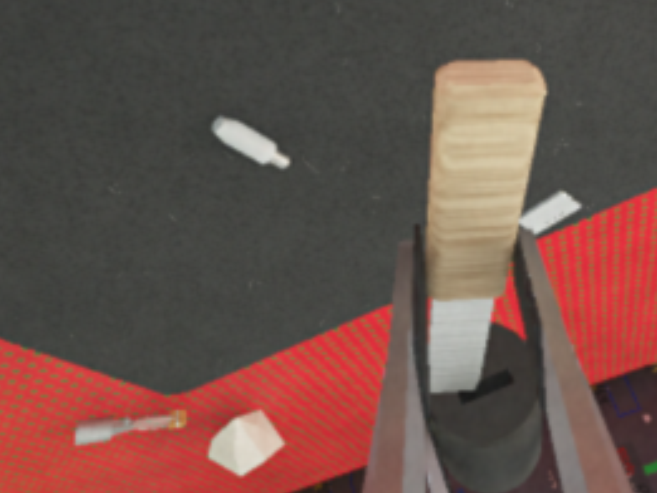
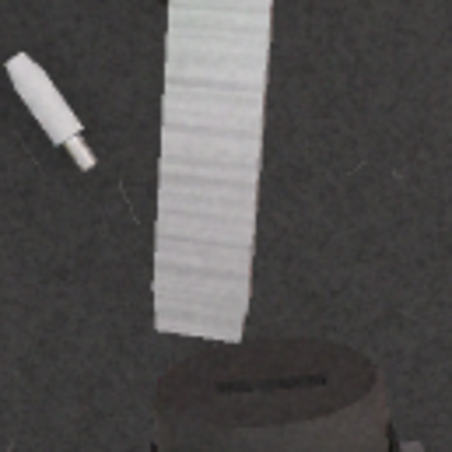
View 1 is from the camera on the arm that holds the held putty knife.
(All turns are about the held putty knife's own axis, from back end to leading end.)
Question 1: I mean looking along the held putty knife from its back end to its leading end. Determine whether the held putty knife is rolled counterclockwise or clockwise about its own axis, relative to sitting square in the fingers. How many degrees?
Counterclockwise, 3 degrees
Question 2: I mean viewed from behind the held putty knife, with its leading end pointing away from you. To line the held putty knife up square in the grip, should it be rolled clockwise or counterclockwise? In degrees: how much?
Clockwise, 3 degrees
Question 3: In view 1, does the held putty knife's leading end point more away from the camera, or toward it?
Away
